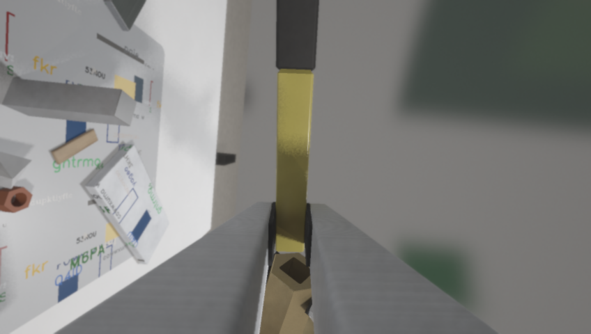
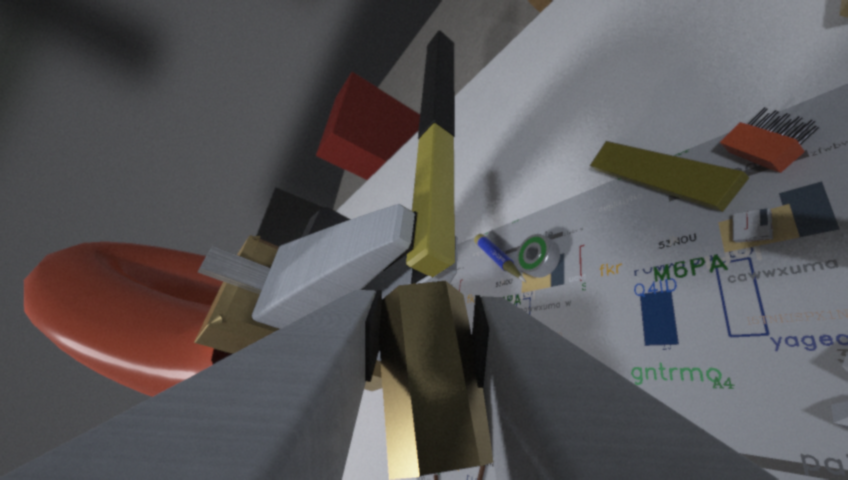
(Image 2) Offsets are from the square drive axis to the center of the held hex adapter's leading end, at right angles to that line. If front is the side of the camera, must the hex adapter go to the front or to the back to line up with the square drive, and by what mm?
To the back, 3 mm.
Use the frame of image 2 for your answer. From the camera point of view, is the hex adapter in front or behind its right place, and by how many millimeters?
In front, 3 mm
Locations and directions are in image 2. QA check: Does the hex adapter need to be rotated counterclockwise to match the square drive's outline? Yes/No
No
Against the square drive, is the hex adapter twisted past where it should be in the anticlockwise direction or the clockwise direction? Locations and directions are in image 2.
anticlockwise
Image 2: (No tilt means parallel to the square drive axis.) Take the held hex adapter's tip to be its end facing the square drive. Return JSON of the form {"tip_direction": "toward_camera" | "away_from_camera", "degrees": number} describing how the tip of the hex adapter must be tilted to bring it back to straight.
{"tip_direction": "away_from_camera", "degrees": 8}
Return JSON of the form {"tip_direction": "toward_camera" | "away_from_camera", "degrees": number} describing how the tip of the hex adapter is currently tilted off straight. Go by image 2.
{"tip_direction": "toward_camera", "degrees": 8}
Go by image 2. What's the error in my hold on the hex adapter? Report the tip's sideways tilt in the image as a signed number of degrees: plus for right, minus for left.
-11°
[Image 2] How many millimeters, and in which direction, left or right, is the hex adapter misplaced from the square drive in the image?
3 mm, left
